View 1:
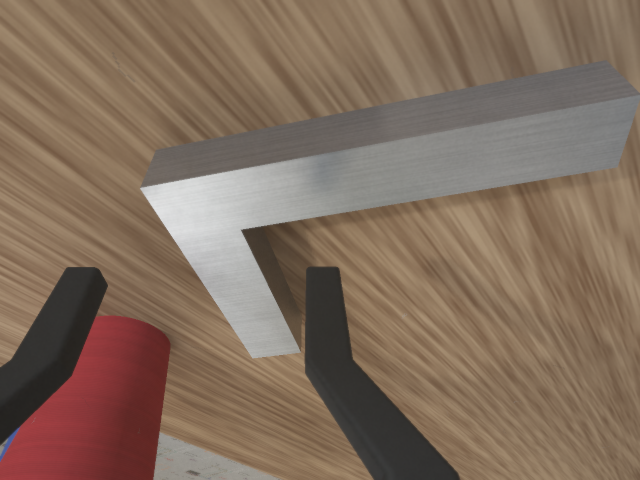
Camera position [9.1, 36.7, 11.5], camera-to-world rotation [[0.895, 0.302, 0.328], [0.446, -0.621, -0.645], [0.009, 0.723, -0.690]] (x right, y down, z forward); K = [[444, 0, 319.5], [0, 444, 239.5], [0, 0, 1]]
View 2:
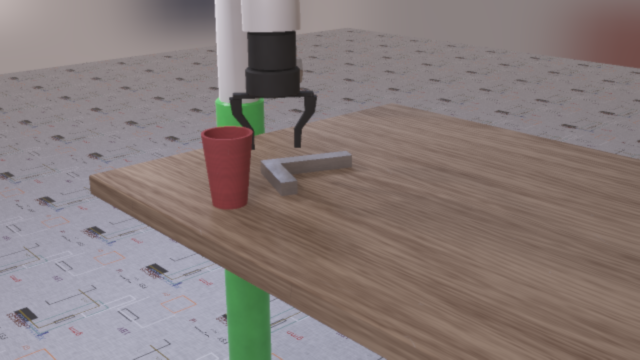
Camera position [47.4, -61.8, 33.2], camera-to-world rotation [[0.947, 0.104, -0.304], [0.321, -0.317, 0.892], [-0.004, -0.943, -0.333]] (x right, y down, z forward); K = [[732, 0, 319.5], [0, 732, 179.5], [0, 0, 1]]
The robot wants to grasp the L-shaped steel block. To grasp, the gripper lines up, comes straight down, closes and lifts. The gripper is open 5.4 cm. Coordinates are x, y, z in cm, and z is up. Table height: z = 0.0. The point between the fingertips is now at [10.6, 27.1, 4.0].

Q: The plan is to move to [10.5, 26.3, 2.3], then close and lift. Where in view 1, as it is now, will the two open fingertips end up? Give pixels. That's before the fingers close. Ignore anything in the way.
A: [115, 247] and [293, 247]

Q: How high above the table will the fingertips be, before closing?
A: 2.3 cm

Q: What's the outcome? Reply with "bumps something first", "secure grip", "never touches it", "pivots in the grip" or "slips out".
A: never touches it
